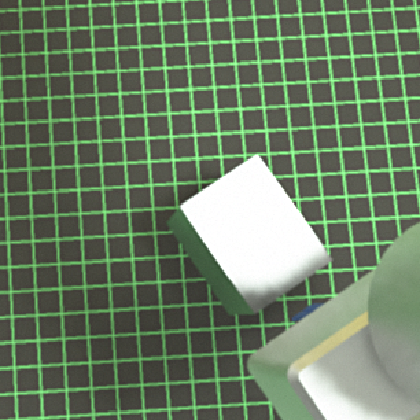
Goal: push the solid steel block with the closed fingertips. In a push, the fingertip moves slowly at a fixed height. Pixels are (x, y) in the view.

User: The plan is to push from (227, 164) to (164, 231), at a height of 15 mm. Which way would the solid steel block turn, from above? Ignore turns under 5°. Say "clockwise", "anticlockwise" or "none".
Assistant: anticlockwise
